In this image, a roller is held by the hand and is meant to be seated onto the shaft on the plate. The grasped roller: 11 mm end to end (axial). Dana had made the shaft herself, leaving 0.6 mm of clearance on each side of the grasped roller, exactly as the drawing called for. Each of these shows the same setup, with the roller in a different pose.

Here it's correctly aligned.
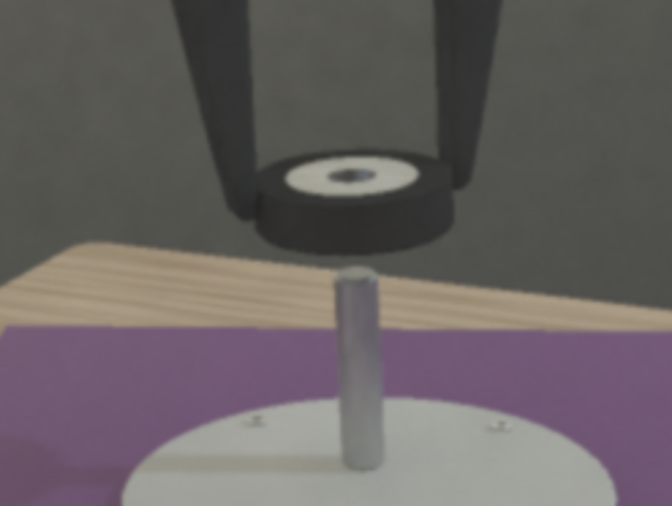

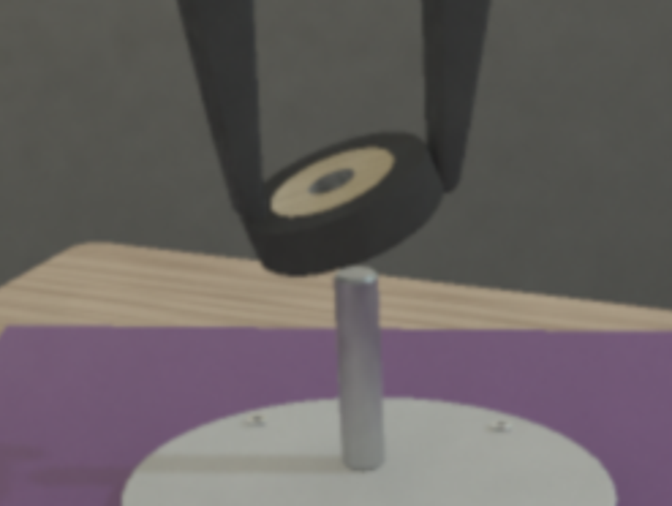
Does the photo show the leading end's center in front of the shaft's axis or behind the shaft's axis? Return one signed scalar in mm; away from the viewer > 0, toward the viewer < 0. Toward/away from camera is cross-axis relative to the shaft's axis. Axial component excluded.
1.4
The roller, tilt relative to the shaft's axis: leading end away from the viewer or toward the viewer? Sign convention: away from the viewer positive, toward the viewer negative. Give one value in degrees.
6
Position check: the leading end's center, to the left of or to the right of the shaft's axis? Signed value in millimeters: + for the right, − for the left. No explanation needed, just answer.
-0.5
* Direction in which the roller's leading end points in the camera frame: [0.43, 0.85, 0.30]
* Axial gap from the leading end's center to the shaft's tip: 9.9 mm

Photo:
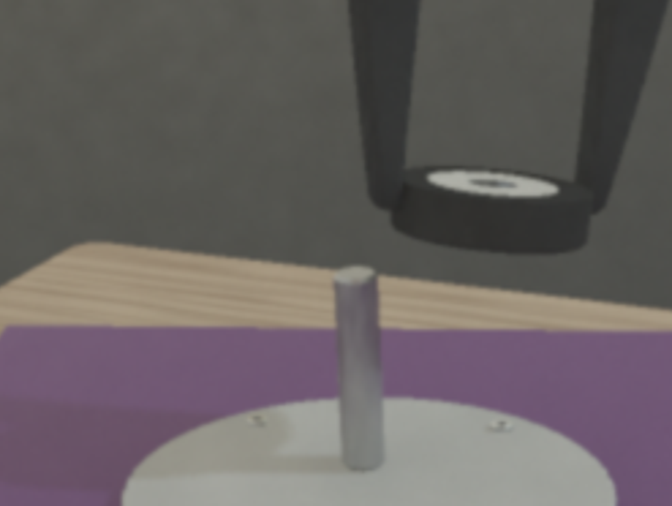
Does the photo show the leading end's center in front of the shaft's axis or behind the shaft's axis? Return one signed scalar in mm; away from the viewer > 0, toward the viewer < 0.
12.6
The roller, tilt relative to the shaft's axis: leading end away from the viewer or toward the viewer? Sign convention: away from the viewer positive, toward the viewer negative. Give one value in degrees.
-7
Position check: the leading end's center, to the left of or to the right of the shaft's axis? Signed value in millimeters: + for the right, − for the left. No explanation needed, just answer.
27.8
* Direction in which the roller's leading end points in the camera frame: [-0.06, 0.98, 0.18]
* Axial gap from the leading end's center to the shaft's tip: 3.7 mm

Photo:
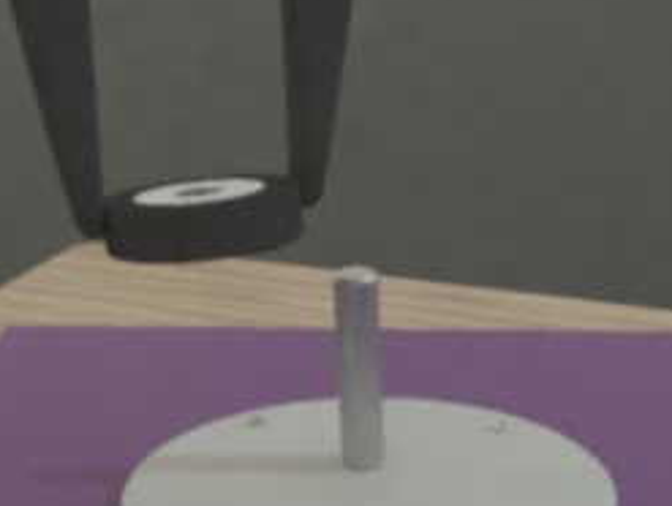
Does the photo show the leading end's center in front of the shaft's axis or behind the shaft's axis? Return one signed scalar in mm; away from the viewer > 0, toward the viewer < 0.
-8.9
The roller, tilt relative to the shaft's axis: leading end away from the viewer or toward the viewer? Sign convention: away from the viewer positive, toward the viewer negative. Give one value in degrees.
-8
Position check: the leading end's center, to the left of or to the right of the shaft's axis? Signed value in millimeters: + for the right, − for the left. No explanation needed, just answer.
-31.3
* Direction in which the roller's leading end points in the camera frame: [0.12, 0.98, 0.14]
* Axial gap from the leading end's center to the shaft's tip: 10.9 mm

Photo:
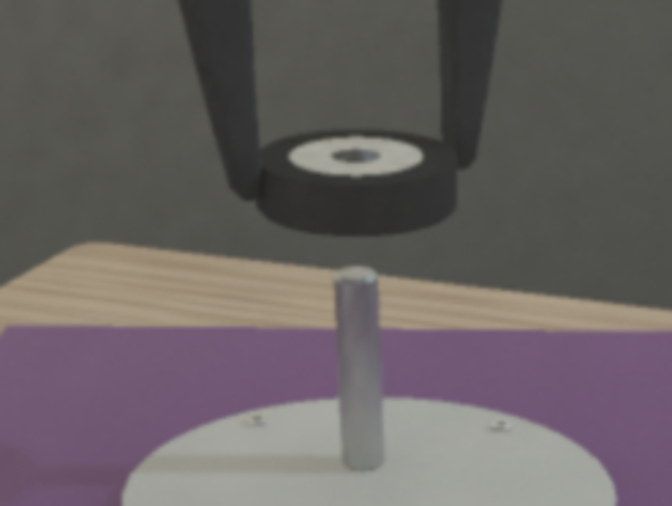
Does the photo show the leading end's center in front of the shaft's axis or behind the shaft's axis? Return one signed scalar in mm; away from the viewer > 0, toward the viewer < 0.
-1.4
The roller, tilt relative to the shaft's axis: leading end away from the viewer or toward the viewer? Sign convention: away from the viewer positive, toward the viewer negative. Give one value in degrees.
1
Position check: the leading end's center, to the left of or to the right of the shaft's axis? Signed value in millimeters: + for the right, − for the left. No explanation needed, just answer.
0.6
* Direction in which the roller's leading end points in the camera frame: [0.05, 0.95, 0.30]
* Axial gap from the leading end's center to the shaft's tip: 15.1 mm

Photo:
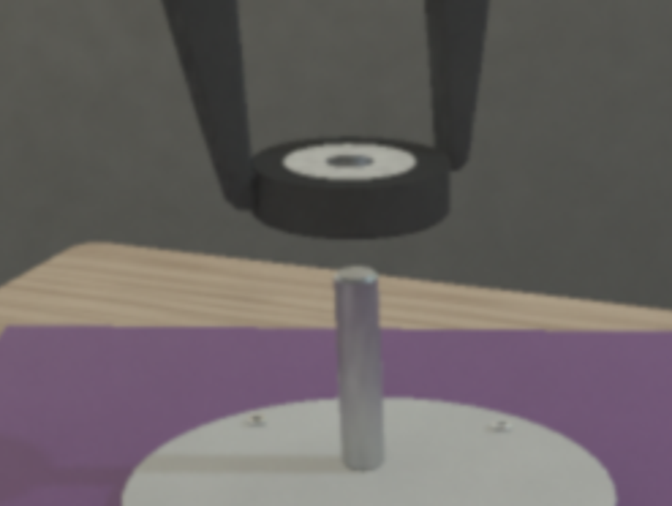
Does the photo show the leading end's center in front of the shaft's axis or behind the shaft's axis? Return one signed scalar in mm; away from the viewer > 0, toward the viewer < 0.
1.8
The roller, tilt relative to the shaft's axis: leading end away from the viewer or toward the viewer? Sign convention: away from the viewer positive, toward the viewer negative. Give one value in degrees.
-1
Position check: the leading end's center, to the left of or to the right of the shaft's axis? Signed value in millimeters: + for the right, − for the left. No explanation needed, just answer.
-0.8
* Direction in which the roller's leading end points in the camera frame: [0.05, 0.96, 0.27]
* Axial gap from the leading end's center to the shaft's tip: 13.1 mm

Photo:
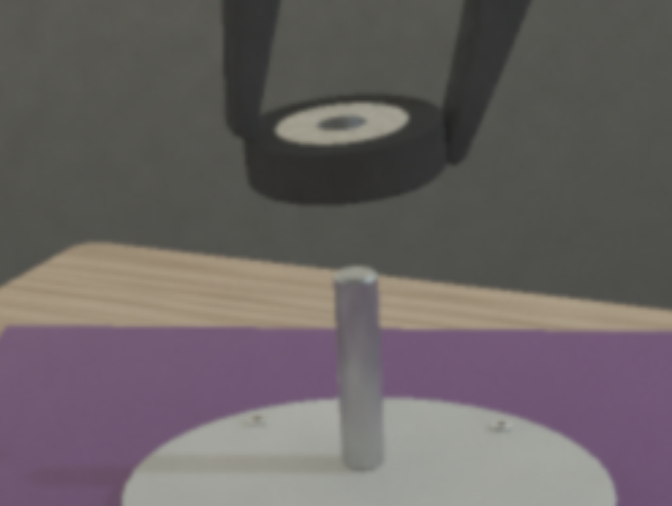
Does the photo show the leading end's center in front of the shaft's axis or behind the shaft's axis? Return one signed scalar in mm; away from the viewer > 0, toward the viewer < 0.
1.1
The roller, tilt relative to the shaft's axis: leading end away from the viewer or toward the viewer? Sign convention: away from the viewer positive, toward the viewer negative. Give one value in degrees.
2
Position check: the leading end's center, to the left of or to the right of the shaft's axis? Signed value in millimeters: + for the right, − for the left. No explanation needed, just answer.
-1.0
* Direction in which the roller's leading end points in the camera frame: [0.15, 0.94, 0.30]
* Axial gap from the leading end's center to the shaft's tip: 21.7 mm
